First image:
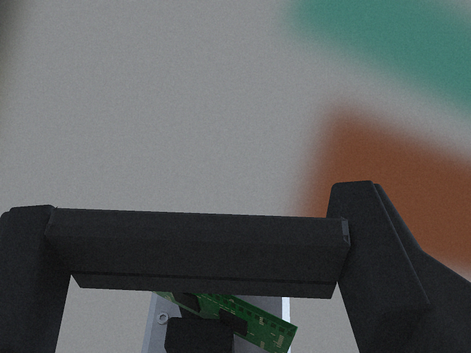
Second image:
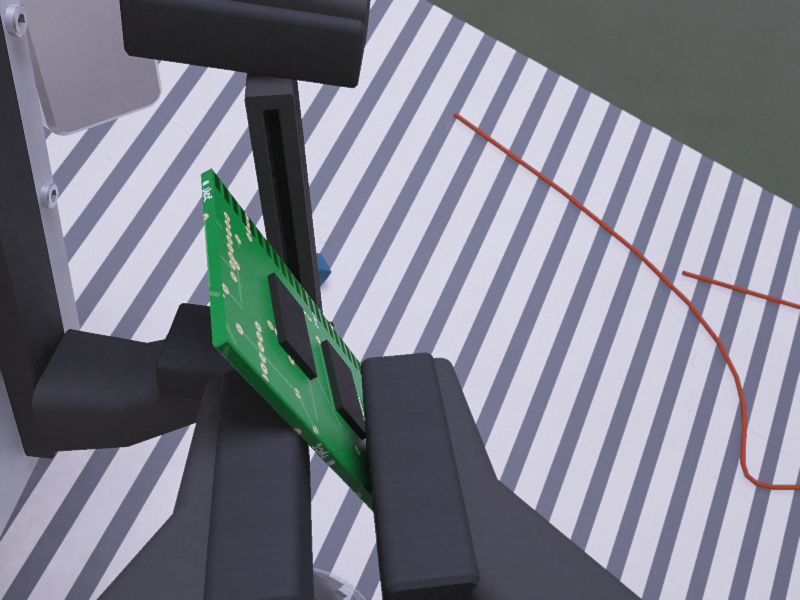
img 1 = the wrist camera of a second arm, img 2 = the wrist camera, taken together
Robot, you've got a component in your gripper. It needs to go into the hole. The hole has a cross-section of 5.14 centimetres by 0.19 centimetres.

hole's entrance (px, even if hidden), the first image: (205, 280)
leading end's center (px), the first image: (193, 279)
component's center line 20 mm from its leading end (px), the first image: (200, 304)
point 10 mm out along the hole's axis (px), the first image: (208, 299)
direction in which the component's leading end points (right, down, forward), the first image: [-0.01, -0.53, -0.85]
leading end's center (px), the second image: (305, 299)
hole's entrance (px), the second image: (292, 272)
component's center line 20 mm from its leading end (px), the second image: (327, 399)
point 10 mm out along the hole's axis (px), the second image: (293, 317)
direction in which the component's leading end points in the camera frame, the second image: [-0.23, -0.63, 0.74]
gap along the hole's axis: 3 mm
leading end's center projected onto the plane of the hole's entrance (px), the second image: (305, 286)
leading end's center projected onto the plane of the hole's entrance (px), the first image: (192, 273)
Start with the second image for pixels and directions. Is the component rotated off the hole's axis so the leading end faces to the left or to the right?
left
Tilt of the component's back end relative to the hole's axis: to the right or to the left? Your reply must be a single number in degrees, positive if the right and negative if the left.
7
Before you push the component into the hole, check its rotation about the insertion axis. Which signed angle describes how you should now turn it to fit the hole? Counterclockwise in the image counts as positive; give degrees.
-23°
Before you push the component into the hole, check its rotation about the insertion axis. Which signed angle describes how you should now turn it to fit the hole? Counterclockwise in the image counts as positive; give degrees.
-23°
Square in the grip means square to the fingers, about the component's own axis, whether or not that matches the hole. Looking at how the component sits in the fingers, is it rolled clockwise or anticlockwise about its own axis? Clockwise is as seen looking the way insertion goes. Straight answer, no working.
anticlockwise
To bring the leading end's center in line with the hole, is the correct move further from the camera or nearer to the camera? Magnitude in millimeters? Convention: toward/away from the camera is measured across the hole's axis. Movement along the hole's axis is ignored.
3 mm nearer
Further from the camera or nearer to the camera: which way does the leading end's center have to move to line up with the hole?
nearer
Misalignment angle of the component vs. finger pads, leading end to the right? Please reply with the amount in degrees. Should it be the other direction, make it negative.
-7
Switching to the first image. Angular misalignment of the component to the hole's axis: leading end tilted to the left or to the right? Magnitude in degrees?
1° left
